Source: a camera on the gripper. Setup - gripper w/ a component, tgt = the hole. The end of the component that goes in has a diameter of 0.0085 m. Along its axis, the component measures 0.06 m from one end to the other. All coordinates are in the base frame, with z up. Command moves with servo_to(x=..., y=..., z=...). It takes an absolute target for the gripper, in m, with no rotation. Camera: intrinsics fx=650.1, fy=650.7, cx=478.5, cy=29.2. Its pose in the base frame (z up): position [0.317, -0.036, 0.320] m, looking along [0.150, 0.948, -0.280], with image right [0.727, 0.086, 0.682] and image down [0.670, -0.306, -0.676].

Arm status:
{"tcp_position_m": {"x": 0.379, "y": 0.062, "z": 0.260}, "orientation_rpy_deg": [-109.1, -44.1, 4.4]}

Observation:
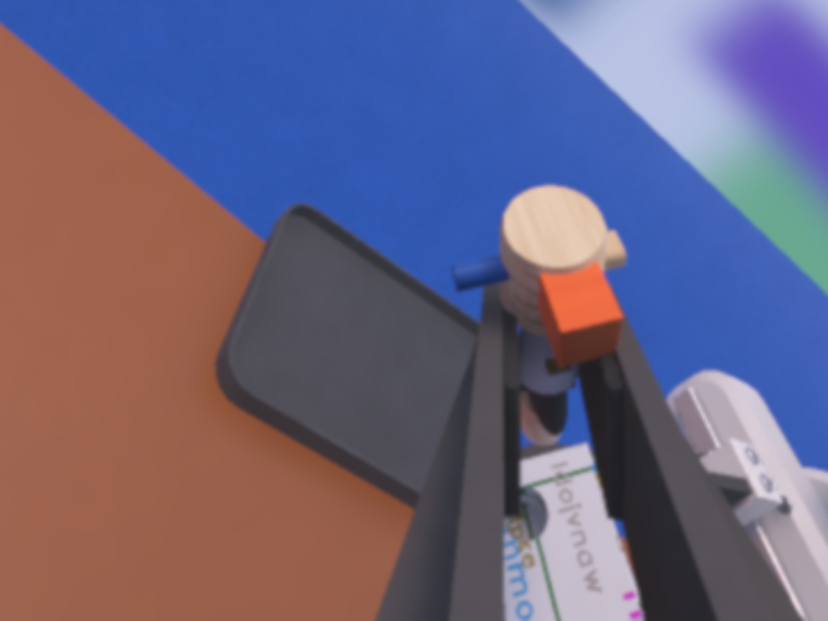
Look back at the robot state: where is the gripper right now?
{"x": 0.379, "y": 0.062, "z": 0.260}
